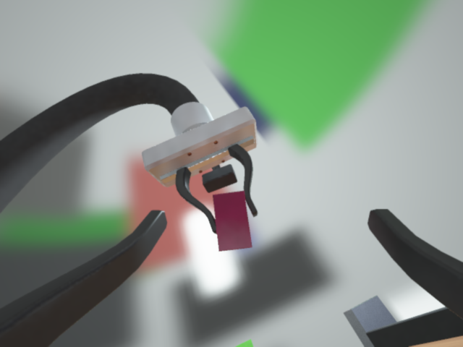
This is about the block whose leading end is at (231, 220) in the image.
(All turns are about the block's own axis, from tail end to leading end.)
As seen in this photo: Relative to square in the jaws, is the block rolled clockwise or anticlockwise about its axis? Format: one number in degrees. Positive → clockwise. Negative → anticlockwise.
17
